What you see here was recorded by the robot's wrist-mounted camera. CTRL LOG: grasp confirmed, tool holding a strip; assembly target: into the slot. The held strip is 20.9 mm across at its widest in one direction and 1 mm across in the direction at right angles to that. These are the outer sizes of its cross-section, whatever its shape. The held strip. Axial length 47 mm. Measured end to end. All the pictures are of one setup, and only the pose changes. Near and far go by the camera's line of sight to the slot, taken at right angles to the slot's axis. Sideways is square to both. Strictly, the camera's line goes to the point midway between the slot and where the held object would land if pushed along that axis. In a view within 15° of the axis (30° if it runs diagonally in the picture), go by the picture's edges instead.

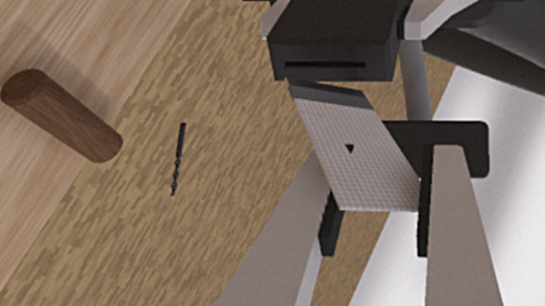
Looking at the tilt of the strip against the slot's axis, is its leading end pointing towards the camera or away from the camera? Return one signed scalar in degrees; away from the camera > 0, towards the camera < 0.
+15

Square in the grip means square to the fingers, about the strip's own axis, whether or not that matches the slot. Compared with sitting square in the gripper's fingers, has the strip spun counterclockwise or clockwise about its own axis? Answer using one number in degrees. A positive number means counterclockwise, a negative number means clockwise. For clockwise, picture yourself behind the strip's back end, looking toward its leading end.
-28

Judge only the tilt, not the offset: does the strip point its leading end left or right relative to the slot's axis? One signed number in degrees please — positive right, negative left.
-24

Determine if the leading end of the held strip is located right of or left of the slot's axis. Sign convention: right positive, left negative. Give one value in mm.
+2.1
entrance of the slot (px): (324, 64)

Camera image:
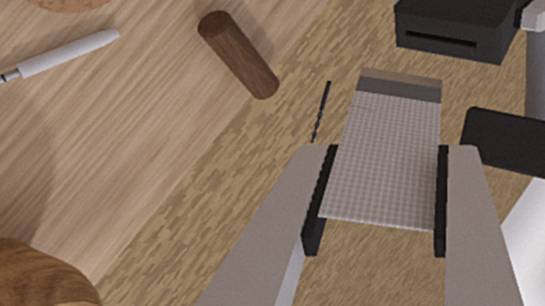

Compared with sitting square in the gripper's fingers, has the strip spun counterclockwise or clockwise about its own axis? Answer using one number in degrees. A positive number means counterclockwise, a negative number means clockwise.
-11

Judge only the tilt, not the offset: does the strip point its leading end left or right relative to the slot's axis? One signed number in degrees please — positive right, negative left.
-16

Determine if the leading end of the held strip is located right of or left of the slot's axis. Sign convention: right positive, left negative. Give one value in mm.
-2.3
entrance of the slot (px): (439, 38)

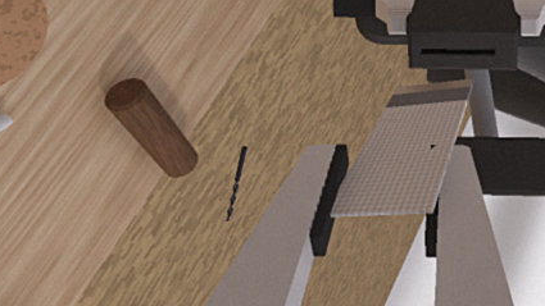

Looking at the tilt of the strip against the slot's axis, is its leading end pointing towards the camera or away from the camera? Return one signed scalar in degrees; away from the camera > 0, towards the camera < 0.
-1

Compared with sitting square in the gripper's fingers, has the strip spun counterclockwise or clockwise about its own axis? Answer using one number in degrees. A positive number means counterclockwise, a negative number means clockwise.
+13

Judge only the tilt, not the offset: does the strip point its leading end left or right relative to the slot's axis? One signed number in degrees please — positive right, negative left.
+9

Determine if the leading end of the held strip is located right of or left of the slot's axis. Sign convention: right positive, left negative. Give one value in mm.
-5.4
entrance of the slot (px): (457, 52)

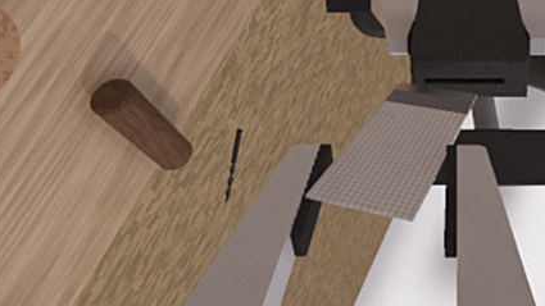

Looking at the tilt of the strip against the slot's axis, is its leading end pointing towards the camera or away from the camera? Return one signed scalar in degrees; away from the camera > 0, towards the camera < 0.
+8

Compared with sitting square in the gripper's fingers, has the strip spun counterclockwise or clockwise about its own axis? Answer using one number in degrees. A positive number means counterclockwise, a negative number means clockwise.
-1

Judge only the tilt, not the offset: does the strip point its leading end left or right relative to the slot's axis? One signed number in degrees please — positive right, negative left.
+16

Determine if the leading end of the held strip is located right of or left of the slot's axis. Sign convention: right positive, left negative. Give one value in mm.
-7.0
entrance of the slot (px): (464, 81)

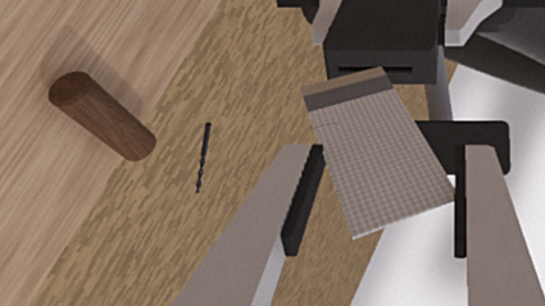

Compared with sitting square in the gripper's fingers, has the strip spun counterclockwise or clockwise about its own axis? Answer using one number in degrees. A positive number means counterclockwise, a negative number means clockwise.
0

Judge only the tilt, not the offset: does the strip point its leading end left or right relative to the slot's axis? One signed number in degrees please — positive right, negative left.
-25

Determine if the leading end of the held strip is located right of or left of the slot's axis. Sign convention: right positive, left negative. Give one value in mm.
-7.7
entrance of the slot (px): (374, 69)

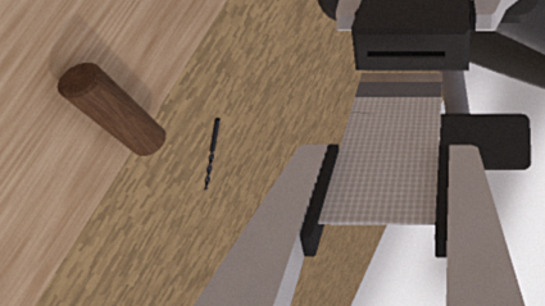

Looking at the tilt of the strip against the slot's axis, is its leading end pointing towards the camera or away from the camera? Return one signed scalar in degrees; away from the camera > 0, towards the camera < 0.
0

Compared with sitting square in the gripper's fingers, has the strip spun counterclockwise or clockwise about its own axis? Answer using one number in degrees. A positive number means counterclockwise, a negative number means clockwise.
0

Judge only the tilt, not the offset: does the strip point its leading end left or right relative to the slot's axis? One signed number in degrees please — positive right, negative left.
0

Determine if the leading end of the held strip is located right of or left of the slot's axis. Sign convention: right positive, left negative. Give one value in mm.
0.0
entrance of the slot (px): (405, 54)

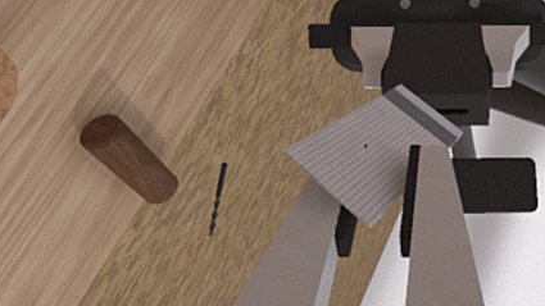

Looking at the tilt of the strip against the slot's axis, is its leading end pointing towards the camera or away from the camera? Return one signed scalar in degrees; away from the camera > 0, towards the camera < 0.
+15

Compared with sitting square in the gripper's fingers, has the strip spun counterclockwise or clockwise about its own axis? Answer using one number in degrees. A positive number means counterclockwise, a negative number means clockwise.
-32

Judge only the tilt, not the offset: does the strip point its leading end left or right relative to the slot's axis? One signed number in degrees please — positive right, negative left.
+23
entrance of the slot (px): (431, 112)

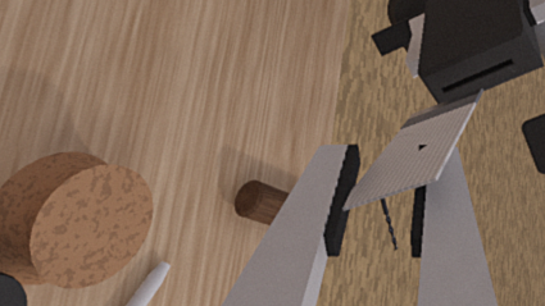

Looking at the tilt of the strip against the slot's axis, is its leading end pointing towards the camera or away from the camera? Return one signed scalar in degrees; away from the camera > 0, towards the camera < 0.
+17

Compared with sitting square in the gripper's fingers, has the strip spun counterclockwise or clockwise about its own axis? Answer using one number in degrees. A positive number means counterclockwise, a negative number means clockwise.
+25

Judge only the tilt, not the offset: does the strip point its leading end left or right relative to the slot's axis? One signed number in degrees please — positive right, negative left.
+12

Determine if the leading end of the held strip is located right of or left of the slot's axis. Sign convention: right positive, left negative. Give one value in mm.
-8.0
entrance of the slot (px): (476, 76)
